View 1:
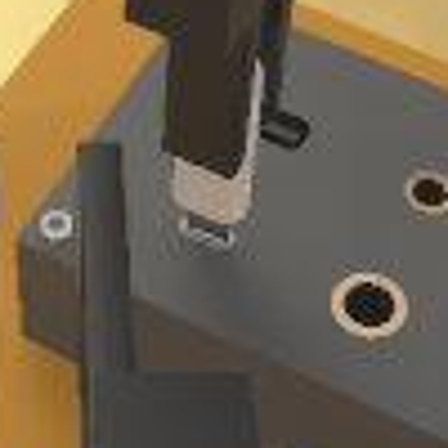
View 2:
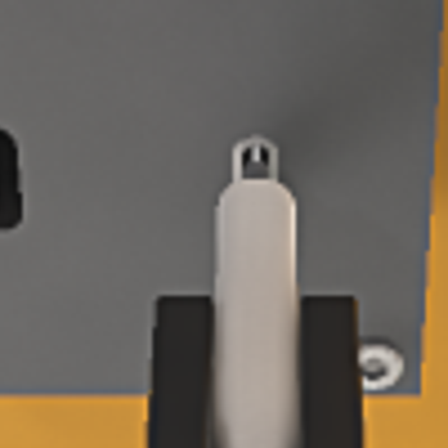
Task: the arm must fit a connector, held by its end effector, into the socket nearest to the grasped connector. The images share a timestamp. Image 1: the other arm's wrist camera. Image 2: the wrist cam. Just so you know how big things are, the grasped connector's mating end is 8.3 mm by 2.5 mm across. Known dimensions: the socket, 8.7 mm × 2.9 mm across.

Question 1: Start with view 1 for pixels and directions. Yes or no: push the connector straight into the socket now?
Yes. It's lined up and straight, so guide it straight in.
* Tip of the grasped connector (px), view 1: (207, 224)
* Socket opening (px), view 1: (207, 232)
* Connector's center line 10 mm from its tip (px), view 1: (211, 190)
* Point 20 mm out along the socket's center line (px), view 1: (213, 162)
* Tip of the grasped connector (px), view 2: (256, 193)
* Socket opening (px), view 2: (255, 180)
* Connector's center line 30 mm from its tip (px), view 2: (256, 376)
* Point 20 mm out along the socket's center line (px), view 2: (254, 294)
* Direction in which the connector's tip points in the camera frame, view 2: [0.00, -0.64, 0.77]
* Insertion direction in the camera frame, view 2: [0.00, -0.64, 0.77]
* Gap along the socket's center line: 2 mm
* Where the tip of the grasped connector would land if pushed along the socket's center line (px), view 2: (256, 179)
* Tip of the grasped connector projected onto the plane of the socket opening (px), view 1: (206, 232)
